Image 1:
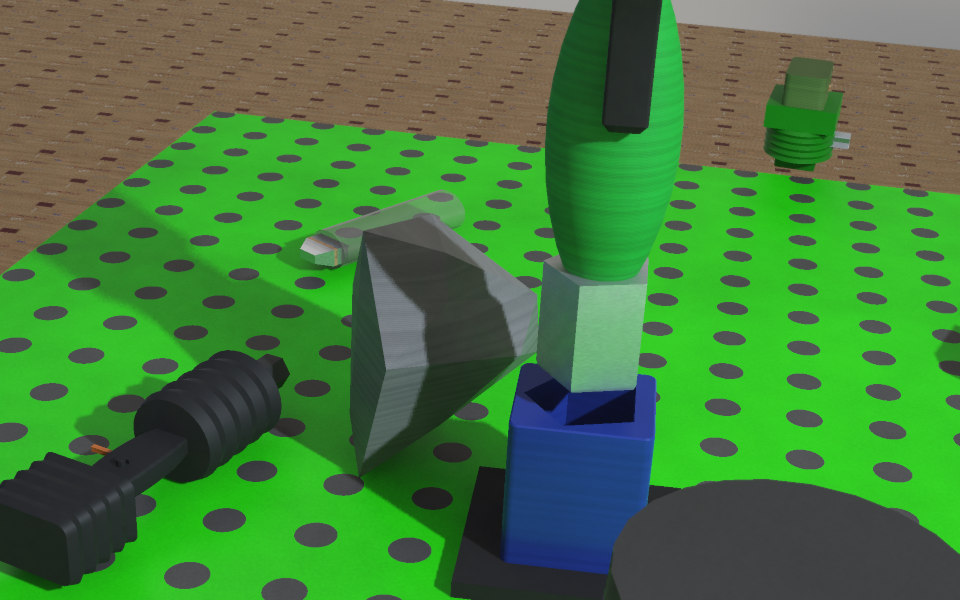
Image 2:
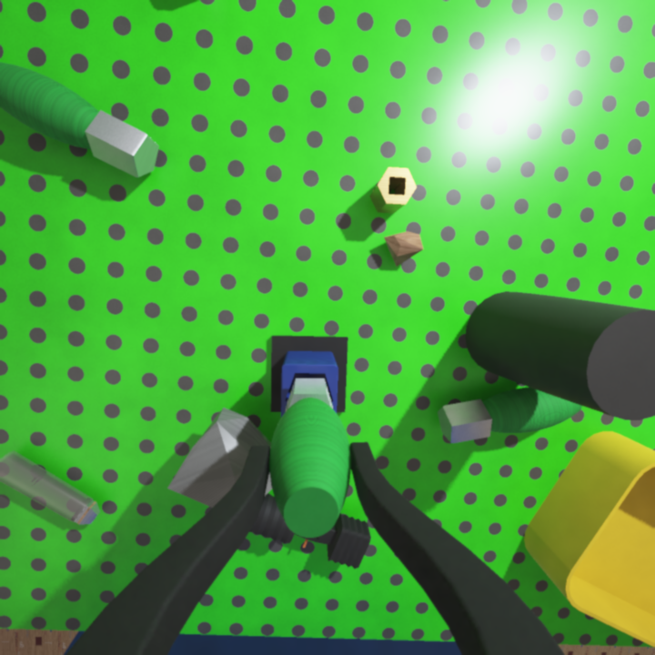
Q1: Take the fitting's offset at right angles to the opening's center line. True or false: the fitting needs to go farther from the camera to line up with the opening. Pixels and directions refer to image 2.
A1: True
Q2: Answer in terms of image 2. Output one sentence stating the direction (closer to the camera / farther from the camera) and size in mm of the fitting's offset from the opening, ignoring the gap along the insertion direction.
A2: The fitting is 0.7 mm closer to the camera.
